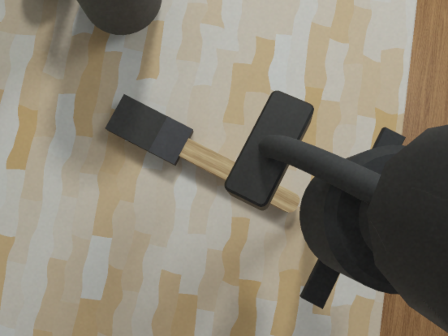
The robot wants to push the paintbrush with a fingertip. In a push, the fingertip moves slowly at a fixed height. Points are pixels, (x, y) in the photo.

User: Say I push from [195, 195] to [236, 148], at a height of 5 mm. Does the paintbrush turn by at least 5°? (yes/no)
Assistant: yes
